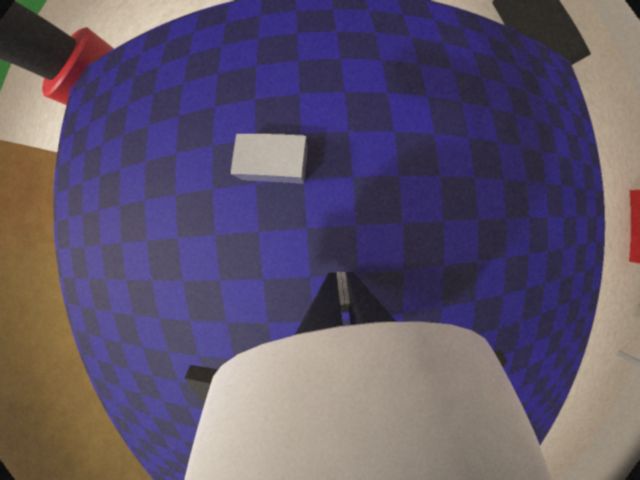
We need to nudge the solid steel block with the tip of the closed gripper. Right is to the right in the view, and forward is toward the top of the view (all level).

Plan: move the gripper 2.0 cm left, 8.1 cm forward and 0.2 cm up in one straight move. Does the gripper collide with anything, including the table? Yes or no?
Yes

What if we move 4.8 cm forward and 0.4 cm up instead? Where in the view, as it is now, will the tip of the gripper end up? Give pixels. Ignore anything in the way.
(341, 177)

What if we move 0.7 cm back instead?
(340, 290)
